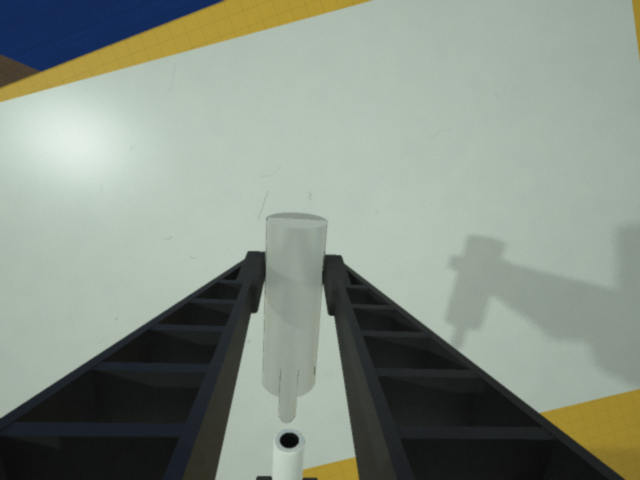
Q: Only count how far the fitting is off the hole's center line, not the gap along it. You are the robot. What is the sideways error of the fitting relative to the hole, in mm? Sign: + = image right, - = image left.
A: -1.3 mm
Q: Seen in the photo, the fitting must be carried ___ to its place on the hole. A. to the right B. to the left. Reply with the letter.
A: A
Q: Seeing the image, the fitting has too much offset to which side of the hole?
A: The left
